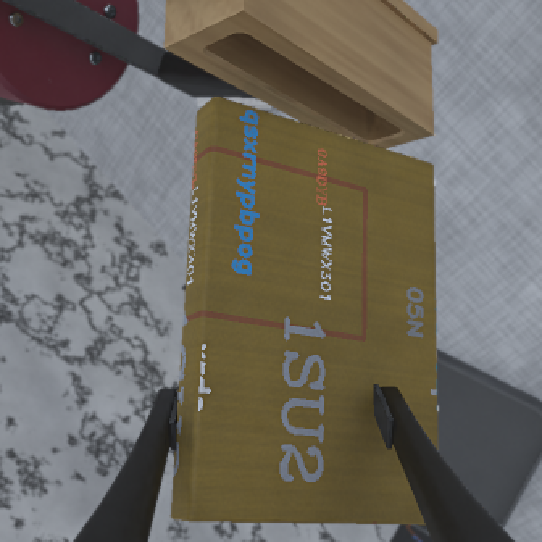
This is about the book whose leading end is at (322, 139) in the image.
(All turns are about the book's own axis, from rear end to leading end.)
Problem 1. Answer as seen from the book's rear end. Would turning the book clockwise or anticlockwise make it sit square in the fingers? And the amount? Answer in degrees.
Anticlockwise, 29.5 degrees

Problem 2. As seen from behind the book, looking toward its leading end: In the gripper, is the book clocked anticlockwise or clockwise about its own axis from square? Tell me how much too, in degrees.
Clockwise, 29.5 degrees

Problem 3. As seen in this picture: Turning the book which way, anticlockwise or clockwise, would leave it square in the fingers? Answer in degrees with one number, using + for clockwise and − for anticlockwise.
-29.5

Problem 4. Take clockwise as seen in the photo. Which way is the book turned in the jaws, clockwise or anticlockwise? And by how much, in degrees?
Clockwise, 29.5 degrees

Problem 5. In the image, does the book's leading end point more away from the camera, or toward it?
Away
